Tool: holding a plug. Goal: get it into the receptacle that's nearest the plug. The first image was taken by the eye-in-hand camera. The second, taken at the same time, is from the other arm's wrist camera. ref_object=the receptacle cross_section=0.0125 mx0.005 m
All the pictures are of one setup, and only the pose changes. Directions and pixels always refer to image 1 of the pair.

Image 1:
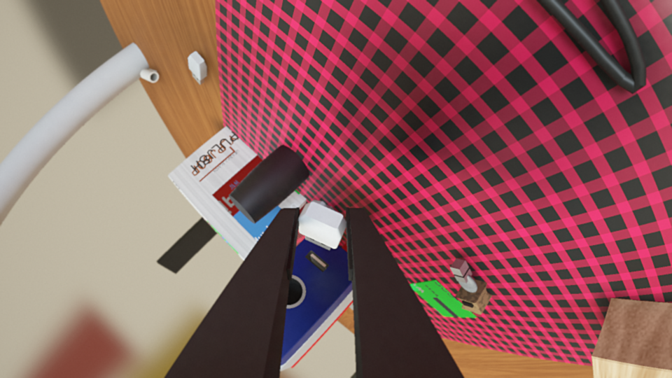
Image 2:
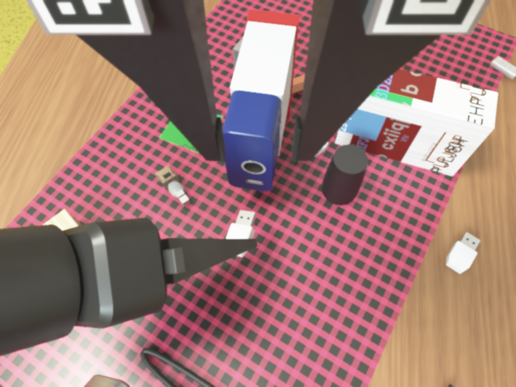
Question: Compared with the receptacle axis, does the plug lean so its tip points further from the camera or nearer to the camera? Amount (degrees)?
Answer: 6 degrees further

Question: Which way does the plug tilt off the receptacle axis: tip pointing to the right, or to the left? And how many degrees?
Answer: 4 degrees left

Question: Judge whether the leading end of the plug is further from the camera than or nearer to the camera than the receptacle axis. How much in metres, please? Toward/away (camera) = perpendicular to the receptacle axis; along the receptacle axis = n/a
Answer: 0.0023 m further
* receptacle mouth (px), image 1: [316, 261]
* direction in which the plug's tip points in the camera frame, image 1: [-0.09, 0.43, 0.90]

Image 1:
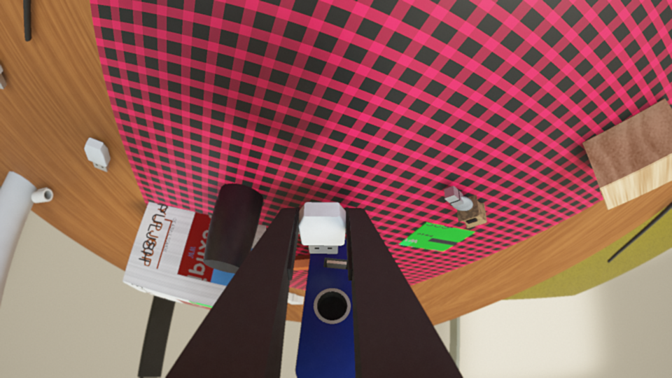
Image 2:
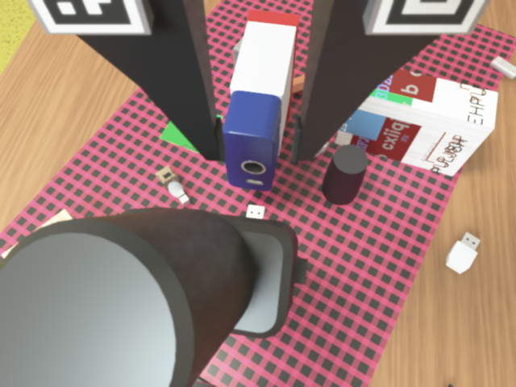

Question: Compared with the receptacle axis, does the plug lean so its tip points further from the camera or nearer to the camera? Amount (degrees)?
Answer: 4 degrees nearer

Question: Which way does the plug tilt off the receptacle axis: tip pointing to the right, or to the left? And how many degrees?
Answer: 1 degree left

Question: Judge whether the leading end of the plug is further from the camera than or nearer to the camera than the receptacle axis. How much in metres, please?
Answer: 0.0008 m further
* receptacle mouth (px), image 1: [336, 263]
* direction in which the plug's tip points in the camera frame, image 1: [-0.01, 0.59, 0.81]

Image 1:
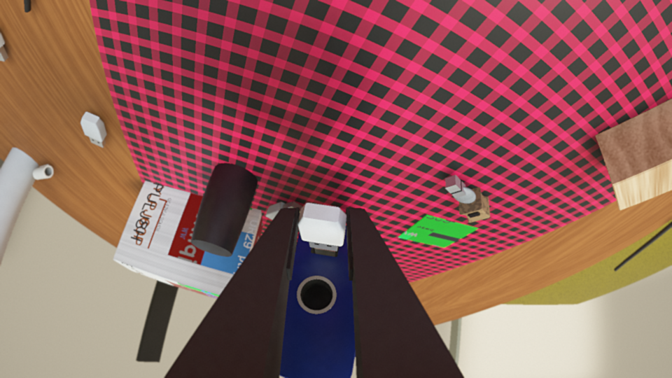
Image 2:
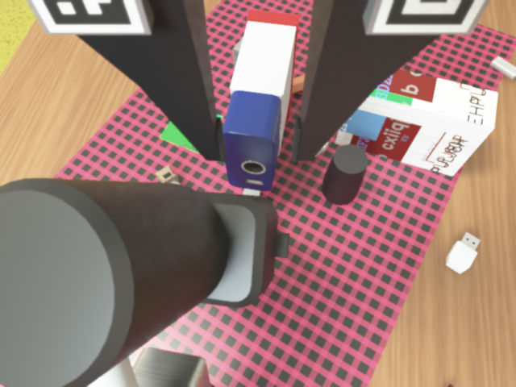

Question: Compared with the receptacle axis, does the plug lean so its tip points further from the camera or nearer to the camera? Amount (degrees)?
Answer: 0 degrees

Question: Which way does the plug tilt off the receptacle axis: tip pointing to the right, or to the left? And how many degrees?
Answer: 0 degrees

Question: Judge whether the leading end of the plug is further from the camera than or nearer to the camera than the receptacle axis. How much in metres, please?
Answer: 0.0000 m
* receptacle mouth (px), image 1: [324, 250]
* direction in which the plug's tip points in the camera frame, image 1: [0.00, 0.50, 0.86]

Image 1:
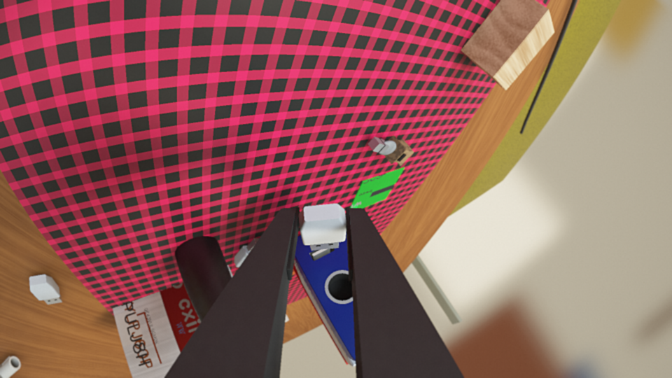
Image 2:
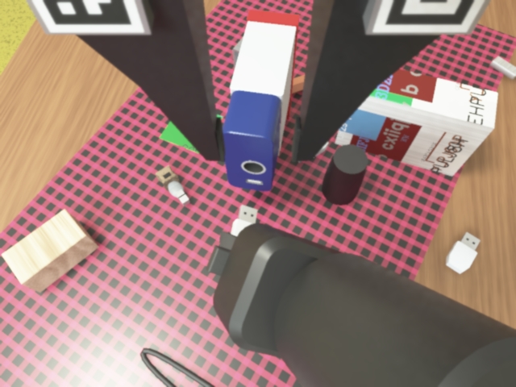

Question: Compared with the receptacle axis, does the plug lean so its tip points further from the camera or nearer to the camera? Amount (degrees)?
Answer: 1 degree further

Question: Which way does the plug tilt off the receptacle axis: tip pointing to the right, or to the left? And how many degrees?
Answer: 0 degrees

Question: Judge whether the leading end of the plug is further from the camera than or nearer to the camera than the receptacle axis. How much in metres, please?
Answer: 0.0049 m nearer
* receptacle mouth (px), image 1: [322, 251]
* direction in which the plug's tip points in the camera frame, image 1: [0.00, 0.50, 0.86]

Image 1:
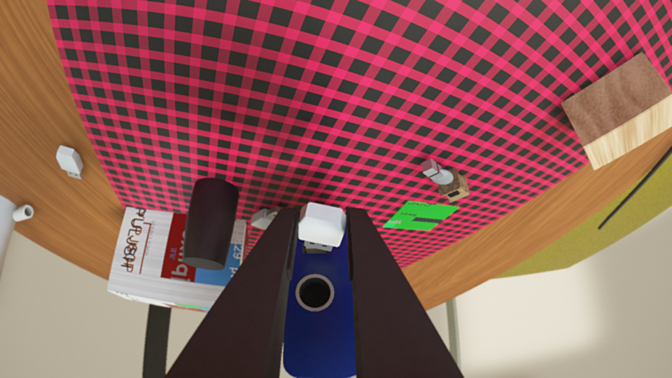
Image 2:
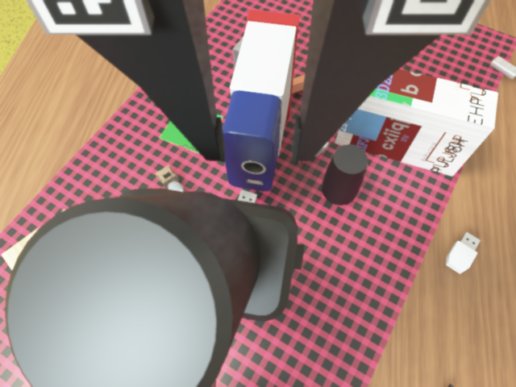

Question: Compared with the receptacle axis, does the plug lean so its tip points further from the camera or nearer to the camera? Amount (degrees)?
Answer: 1 degree further

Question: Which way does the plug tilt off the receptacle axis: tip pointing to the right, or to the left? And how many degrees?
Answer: 6 degrees left

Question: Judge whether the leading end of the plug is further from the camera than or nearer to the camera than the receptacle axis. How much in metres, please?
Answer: 0.0019 m nearer
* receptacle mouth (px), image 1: [315, 248]
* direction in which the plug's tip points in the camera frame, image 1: [-0.10, 0.50, 0.86]

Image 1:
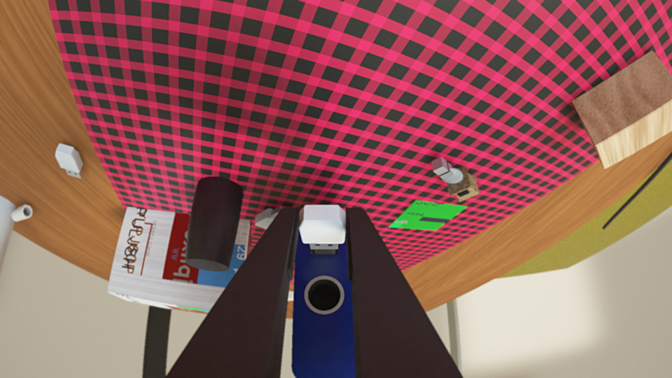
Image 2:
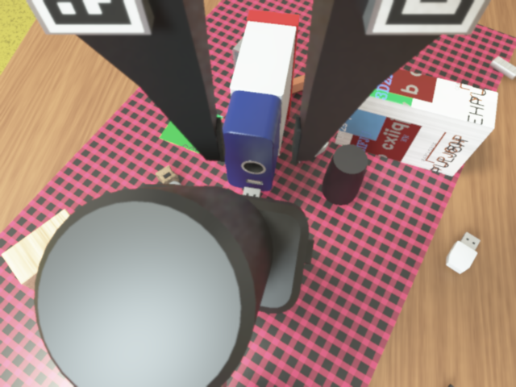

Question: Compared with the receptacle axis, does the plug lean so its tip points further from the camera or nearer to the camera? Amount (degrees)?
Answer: 0 degrees

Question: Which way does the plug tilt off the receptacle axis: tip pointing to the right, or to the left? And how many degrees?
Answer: 0 degrees

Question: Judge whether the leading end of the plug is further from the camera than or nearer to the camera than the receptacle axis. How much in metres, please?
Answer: 0.0000 m
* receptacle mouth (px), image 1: [324, 249]
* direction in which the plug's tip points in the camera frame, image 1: [0.00, 0.50, 0.86]
